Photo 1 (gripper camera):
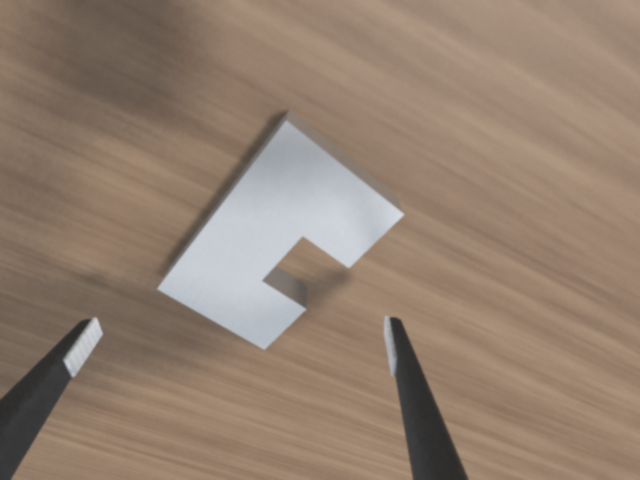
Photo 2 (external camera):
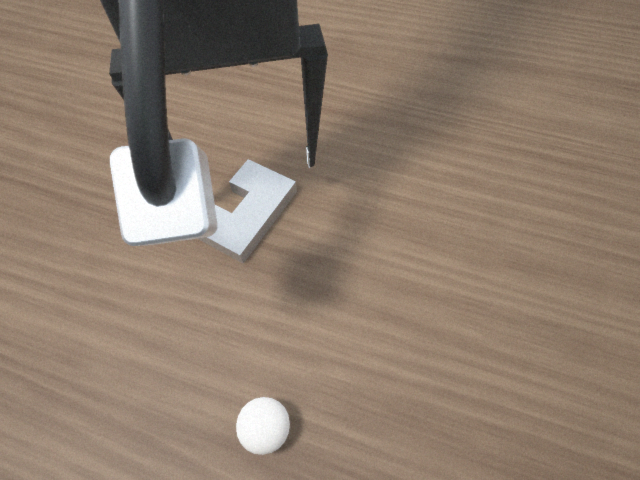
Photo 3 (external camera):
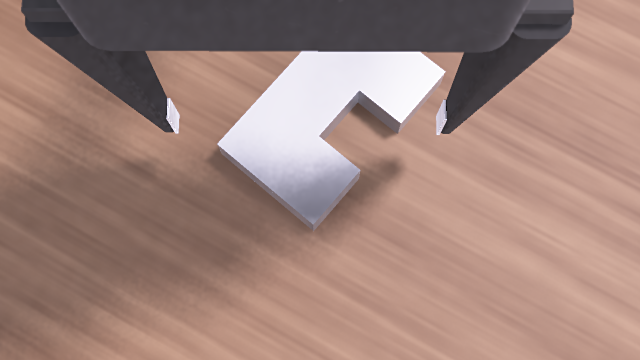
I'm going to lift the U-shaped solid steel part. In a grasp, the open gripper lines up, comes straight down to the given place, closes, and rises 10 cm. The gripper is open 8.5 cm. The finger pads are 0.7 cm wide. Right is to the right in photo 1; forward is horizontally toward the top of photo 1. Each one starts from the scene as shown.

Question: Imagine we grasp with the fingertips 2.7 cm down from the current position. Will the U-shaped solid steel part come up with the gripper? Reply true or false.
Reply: true

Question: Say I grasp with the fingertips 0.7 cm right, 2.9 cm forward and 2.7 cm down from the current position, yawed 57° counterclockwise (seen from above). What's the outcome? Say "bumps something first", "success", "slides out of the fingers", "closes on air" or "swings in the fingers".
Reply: bumps something first

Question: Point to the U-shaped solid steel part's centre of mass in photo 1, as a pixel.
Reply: [270, 240]

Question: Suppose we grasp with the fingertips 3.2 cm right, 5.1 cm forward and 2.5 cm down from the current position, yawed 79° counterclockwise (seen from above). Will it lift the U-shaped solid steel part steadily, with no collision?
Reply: Yes.

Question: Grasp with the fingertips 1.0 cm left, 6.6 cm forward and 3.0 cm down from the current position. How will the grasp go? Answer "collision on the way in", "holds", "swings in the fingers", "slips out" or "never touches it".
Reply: never touches it

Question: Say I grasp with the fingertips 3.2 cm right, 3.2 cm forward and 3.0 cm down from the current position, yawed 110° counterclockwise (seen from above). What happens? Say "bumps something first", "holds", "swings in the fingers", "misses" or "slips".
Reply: slips

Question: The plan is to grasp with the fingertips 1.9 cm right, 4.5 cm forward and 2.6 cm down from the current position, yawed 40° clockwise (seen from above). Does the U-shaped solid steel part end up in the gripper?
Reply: Yes

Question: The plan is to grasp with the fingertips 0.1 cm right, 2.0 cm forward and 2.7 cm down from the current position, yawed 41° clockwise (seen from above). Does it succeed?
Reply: Yes.

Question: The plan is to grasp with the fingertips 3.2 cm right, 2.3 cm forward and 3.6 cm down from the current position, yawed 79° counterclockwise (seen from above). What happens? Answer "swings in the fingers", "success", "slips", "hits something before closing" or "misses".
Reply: hits something before closing

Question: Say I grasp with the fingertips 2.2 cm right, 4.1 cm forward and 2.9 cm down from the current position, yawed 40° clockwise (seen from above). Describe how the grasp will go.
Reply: It's held firmly, and lifts cleanly.
